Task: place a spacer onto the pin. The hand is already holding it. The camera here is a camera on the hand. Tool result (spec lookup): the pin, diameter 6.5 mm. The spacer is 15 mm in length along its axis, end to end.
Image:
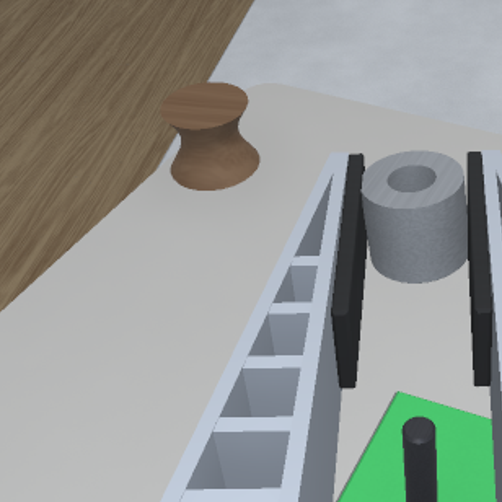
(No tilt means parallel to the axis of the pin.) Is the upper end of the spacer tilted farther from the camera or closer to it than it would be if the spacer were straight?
farther

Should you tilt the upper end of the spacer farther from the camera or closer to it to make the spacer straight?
closer

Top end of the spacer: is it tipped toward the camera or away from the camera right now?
away

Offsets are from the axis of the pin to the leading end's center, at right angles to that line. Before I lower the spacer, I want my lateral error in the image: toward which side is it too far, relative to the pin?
The right.

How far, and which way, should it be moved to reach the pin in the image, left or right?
1 mm left

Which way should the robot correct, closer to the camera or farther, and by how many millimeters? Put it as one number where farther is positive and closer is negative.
-2 mm

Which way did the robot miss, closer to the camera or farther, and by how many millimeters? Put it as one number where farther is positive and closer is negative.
+2 mm

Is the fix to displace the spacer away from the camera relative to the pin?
No

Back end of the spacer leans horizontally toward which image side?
Left

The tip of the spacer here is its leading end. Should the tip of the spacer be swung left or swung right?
It should be swung left.

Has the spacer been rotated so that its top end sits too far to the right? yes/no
no
